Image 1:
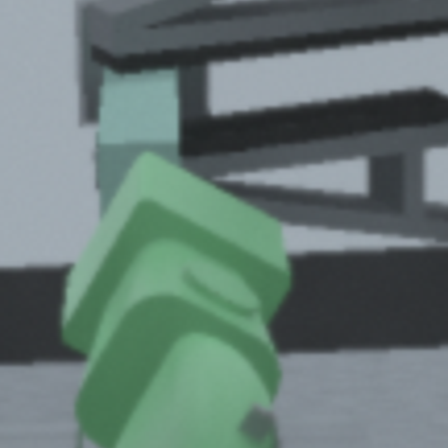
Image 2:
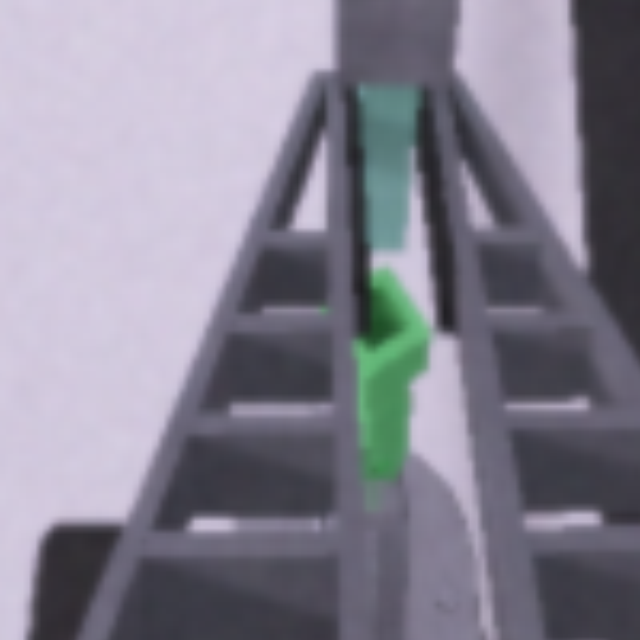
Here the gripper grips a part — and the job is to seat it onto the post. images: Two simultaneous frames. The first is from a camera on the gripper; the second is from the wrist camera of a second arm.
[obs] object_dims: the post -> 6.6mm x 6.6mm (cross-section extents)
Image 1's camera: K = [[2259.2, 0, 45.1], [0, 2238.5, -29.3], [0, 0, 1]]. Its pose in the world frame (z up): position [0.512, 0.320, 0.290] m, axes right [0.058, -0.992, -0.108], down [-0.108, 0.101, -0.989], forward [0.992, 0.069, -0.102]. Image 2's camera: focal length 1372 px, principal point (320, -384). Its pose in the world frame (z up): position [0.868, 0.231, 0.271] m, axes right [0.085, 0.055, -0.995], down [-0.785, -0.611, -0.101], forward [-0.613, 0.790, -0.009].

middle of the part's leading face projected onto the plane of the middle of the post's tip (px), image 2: (380, 248)
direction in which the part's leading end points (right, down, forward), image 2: [0.00, -0.79, -0.61]
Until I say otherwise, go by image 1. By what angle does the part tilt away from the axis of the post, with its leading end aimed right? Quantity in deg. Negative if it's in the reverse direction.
0
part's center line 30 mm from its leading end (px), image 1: (178, 410)
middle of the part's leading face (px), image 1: (174, 253)
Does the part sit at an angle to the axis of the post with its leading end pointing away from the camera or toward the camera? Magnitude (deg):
0°
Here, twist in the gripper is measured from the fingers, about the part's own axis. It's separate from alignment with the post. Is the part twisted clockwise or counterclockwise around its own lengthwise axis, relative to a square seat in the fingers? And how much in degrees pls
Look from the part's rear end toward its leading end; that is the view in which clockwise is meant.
clockwise, 31°
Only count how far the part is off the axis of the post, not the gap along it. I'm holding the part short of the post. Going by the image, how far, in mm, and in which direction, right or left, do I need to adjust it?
2.7 mm, left
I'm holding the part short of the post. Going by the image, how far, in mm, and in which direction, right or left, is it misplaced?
2.7 mm, right
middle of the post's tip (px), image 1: (139, 181)
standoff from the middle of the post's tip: 19.1 mm
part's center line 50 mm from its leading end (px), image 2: (367, 464)
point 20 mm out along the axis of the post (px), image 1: (137, 259)
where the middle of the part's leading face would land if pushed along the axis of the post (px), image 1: (172, 179)
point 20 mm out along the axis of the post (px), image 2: (375, 301)
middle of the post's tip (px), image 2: (379, 228)
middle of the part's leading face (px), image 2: (376, 317)
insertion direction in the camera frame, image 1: [0.05, -0.19, 0.98]
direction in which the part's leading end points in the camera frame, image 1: [0.05, -0.19, 0.98]
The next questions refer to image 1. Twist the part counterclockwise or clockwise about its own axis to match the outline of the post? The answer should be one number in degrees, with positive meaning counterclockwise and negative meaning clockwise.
+31
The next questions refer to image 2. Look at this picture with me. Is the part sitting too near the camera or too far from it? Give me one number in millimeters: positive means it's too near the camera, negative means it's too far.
+2.7 mm
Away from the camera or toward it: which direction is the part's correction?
Away from the camera.
